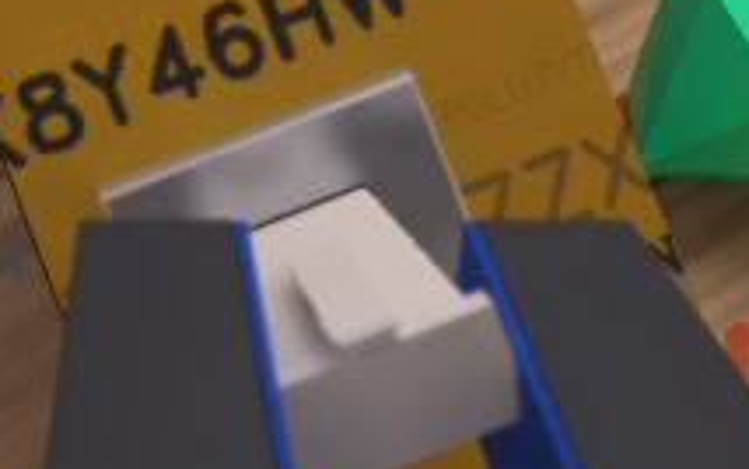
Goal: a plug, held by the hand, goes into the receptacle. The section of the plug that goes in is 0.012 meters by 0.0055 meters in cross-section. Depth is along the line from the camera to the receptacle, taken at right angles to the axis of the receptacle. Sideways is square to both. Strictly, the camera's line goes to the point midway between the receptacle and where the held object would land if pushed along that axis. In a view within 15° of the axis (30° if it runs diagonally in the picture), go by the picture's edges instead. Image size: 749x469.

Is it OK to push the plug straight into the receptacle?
Yes. It's lined up and straight, so push it straight in.

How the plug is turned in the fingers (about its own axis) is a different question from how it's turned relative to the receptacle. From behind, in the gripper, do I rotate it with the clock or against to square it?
with

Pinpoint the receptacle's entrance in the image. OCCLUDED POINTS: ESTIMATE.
x=302, y=253

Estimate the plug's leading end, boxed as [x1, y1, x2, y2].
[210, 185, 394, 320]

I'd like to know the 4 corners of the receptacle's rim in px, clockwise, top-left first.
x=204, y=244, x=368, y=179, x=400, y=261, x=236, y=327

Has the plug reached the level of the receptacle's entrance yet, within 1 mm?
yes

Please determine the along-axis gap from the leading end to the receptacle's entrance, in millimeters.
0.2 mm

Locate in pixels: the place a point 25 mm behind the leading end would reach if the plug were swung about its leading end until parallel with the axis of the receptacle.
x=380, y=385

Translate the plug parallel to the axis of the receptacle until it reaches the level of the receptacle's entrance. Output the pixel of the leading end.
x=302, y=251
